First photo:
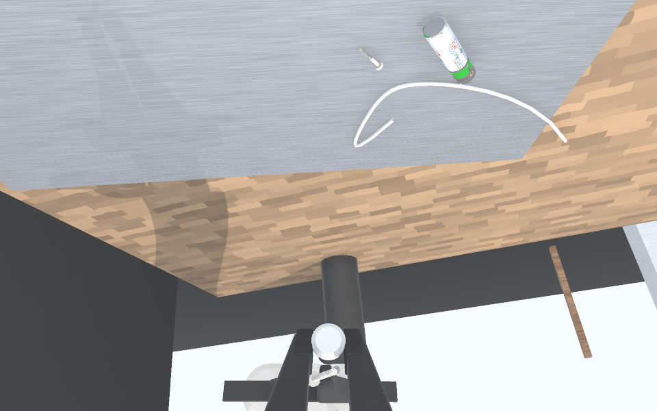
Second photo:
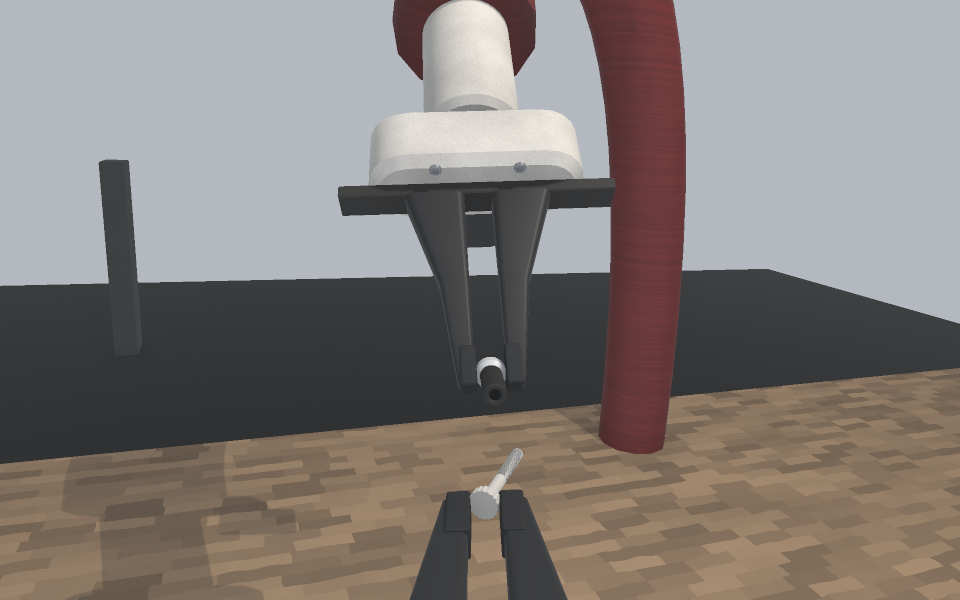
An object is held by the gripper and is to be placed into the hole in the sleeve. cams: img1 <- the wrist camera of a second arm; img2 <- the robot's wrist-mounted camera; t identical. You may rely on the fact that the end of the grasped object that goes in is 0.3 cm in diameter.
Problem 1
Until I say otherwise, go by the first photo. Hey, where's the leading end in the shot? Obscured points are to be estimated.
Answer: [334, 371]
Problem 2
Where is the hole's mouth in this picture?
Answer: [328, 353]
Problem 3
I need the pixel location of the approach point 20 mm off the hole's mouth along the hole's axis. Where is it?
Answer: [328, 362]
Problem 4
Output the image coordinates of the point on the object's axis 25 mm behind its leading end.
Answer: [313, 378]
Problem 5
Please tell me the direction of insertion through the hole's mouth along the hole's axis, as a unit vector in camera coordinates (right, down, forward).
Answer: [0.00, -0.47, -0.88]
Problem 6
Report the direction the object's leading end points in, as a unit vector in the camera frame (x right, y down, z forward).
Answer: [0.40, -0.43, -0.81]
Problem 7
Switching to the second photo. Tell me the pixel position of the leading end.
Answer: [517, 453]
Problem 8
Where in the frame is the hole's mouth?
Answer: [495, 395]
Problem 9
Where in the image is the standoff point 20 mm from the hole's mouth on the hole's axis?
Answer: [500, 421]
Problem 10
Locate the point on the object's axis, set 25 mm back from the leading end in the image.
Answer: [485, 501]
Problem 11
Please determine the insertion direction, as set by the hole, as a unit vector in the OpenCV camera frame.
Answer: [-0.06, -0.24, 0.97]
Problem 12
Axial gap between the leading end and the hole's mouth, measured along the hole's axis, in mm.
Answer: 41.6 mm
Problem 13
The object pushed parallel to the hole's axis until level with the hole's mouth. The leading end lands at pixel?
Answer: [503, 393]
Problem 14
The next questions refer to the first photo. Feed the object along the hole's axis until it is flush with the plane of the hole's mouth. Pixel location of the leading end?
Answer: [335, 355]
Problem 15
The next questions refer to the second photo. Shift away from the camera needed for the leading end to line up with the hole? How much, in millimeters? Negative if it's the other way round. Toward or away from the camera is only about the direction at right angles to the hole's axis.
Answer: 0.1
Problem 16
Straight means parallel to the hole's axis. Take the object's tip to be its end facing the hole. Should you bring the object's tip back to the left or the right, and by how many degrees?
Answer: The left, 23°
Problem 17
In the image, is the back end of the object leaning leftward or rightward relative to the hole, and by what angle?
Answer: Leftward, 23°
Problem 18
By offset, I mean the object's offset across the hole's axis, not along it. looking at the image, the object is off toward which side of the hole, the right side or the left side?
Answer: the right side
